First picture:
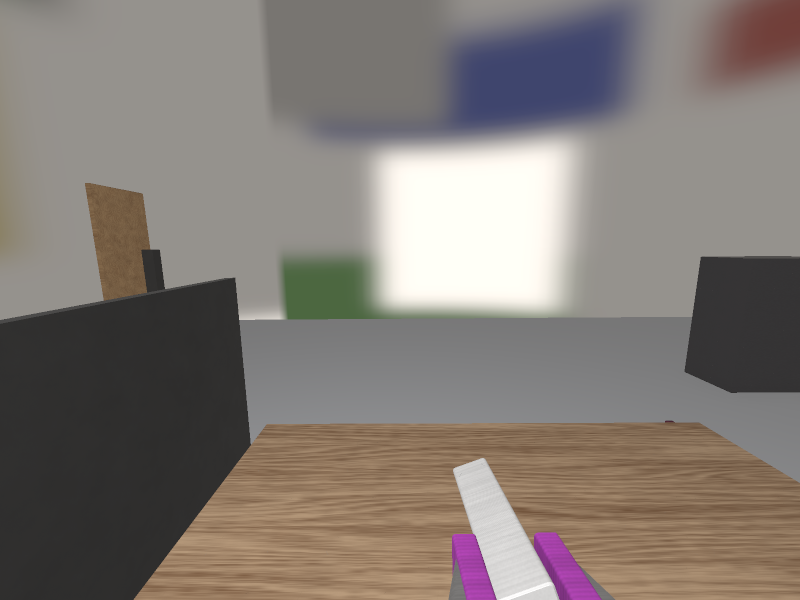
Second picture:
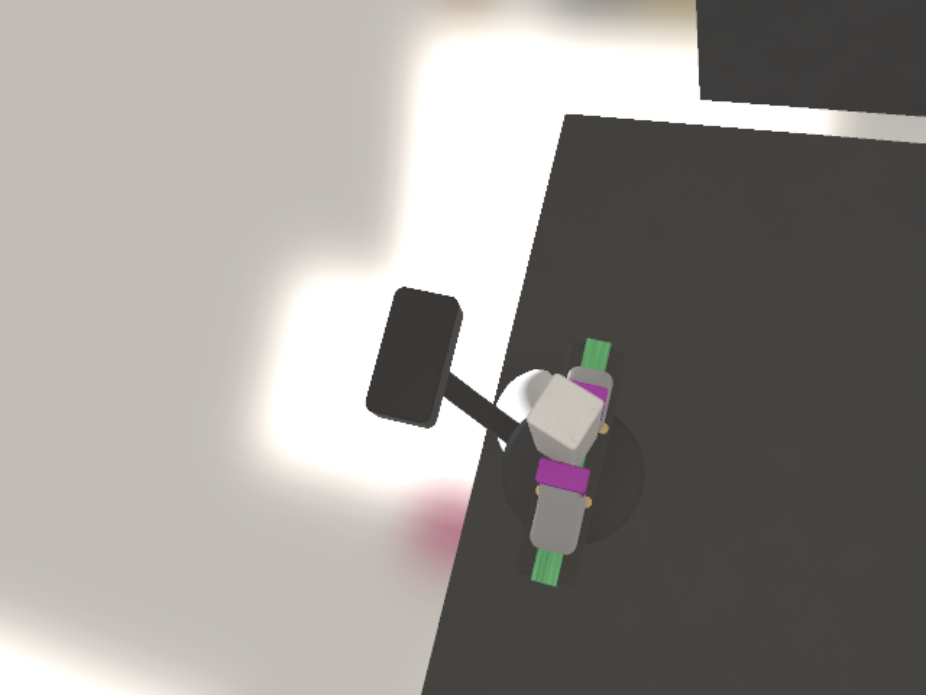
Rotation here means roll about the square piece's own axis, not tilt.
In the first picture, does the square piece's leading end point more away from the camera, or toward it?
away

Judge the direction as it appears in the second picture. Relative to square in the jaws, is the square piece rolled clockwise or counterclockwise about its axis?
clockwise

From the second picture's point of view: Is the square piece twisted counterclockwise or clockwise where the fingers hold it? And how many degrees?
clockwise, 19°

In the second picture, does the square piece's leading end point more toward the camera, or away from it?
toward

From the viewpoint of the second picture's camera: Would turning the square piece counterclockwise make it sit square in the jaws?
yes
